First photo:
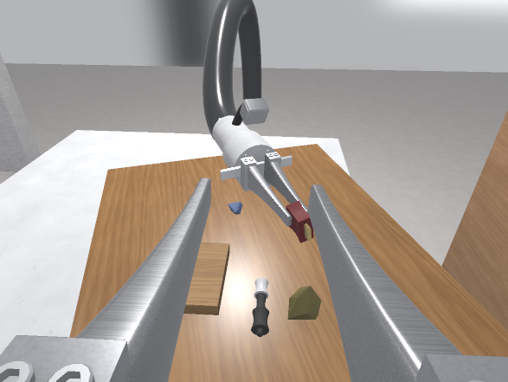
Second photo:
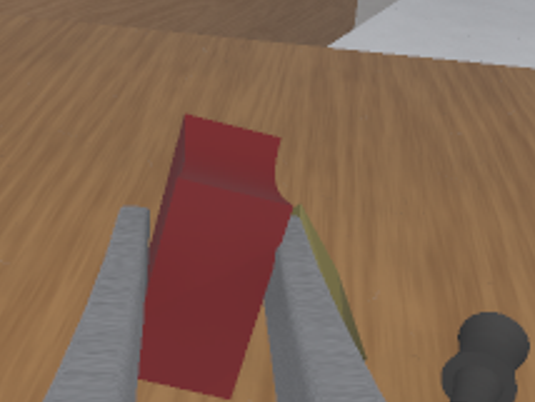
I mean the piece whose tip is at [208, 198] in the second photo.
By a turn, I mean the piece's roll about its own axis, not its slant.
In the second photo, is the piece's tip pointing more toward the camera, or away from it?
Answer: away

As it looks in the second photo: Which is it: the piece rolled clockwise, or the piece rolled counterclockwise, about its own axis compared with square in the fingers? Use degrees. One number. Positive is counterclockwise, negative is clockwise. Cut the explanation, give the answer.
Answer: -10.7

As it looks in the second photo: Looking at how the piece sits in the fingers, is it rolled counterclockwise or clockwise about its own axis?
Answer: clockwise
